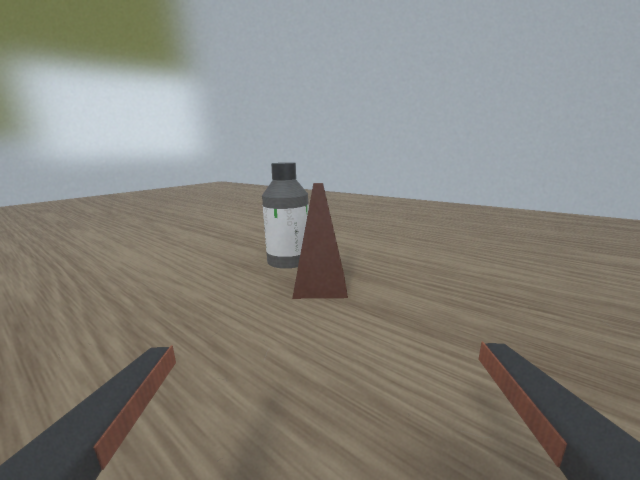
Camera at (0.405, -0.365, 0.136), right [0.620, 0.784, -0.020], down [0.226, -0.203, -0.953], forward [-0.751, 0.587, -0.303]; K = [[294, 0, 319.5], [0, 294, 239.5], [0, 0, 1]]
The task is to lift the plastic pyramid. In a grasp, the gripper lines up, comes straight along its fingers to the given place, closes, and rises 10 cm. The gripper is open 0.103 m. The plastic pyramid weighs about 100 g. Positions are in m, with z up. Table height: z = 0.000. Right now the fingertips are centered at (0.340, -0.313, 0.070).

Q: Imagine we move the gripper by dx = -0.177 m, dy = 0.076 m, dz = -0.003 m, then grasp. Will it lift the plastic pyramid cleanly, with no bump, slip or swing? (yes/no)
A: no

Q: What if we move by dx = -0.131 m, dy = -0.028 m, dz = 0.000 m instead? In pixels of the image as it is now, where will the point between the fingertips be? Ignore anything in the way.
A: (156, 262)

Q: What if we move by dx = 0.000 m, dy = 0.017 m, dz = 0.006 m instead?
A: (361, 318)
